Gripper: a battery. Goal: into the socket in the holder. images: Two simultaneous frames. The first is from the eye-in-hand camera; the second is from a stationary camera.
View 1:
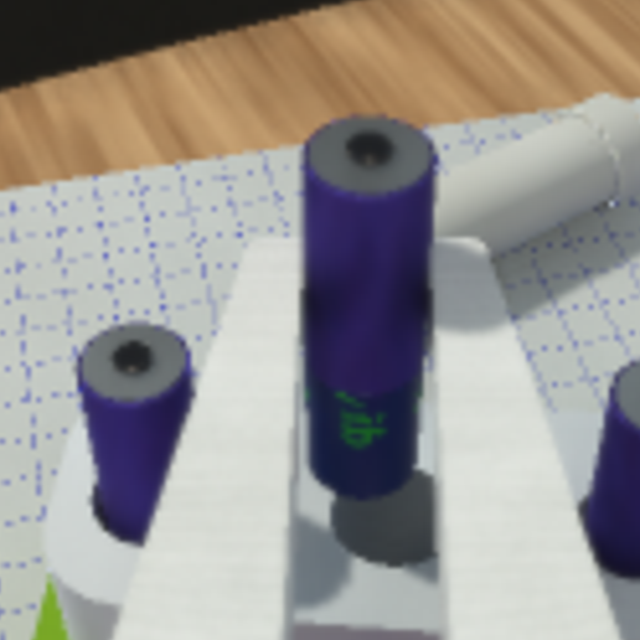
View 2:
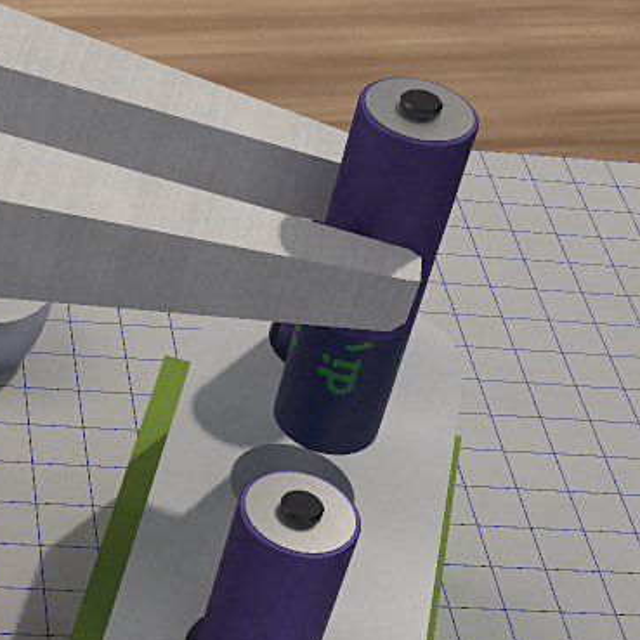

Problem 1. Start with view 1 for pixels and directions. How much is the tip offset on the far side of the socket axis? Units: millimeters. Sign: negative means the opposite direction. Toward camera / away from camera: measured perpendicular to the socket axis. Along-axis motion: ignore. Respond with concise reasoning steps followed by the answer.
View 1: tip at (362, 457), socket at (394, 514)
View 2: tip at (325, 420), socket at (292, 487)
Let g be the gap along the axis, d the offset away from view 1's camera, and s the offset to the right in view 1
s ≈ -4.4 mm
In view 1 it looks 7.2 mm out along the axis: 0.61 g + 0.79 d + 0.01 s = 7.2
In view 2 it looks 1.5 mm across the axis (right is positive): 0.99 d + 0.11 s = 1.5
Solving: g = 9.3 mm, d = 2.0 mm
Final answer: 2.0

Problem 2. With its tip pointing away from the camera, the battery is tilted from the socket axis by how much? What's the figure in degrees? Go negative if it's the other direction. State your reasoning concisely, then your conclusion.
If it were straight, the battery would be seen about 40° from end-on
It's seen about 39° from end-on
Its back end leans 40 - 39 = 1° closer to the camera, so its tip points farther from the camera
Final answer: 1

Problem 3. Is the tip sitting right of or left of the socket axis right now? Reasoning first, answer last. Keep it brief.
Tip at (362, 457), socket at (394, 514)
Gap along the axis ≈ 9.3 mm
Pushed straight in, it lands at (361, 502)
Its miss has a component of 33.0 px left
Scale that way ≈ 7.5 px/mm
Offset = 33.0 / 7.5 = 4.4 mm
Final answer: Left

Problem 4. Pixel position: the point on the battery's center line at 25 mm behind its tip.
(365, 321)

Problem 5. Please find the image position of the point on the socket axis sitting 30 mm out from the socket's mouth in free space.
(400, 357)

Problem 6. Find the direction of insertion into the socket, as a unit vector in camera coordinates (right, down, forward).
[-0.01, 0.73, 0.68]

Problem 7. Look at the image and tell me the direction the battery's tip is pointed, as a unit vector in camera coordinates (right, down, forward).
[-0.02, 0.72, 0.69]

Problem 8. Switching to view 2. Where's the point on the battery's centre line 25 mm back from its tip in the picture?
(369, 275)

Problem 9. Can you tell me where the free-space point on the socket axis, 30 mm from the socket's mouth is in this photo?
(346, 318)

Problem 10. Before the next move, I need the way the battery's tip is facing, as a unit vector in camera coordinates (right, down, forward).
[-0.12, 0.73, 0.67]

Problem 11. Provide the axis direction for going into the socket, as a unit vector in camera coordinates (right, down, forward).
[-0.14, 0.74, 0.66]

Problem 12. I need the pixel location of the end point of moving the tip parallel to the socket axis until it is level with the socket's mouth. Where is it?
(309, 469)

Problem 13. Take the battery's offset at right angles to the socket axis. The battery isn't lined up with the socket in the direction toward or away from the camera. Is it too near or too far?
Too far

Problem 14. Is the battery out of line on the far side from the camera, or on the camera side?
On the far side from the camera, 4.6 mm.
